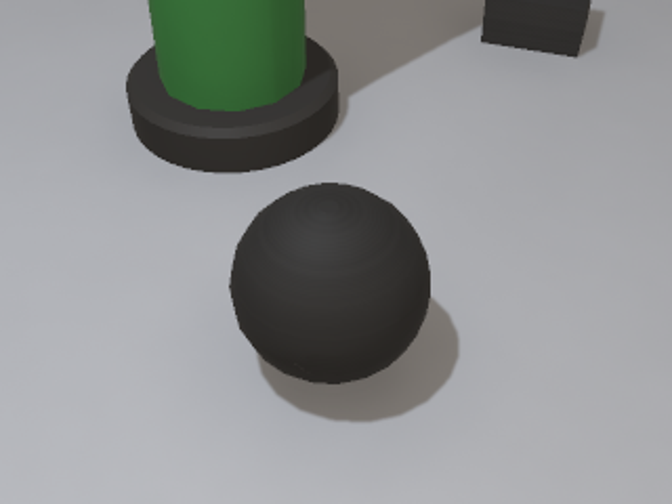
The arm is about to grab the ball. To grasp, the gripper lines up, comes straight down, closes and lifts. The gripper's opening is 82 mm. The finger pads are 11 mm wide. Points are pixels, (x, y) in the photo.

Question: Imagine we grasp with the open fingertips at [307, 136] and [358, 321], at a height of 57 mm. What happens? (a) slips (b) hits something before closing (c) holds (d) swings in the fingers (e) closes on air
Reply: a
